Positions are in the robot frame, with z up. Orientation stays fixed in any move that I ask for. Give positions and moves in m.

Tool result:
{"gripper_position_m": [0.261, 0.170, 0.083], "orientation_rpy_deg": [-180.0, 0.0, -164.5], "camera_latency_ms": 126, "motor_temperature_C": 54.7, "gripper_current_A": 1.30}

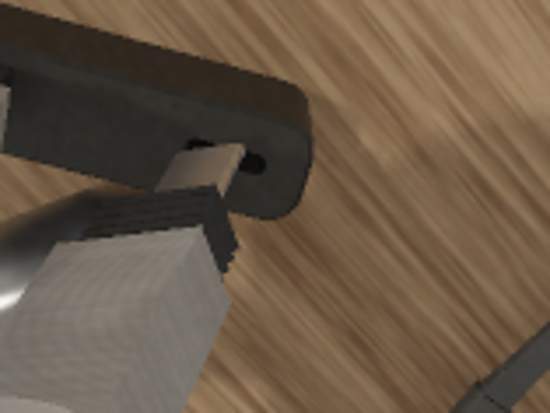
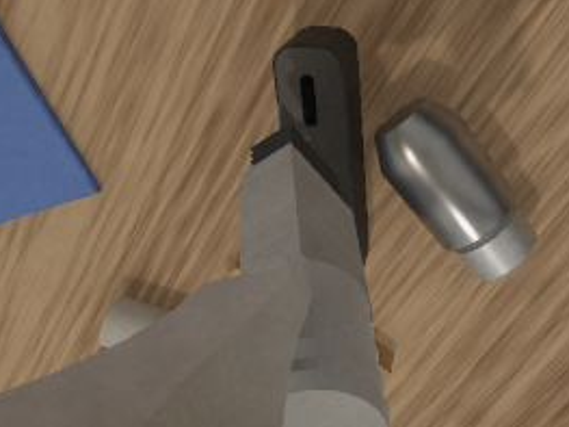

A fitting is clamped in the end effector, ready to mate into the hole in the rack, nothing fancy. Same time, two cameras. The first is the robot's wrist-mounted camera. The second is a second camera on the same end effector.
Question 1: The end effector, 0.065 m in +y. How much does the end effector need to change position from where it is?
[0.000, 0.065, 0.000]
